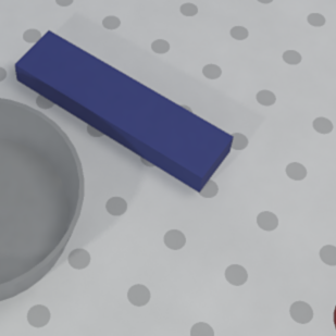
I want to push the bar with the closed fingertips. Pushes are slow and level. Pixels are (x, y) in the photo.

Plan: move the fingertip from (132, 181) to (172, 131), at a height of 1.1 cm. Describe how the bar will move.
It slides, and turns counterclockwise by about 20° (seen from above).
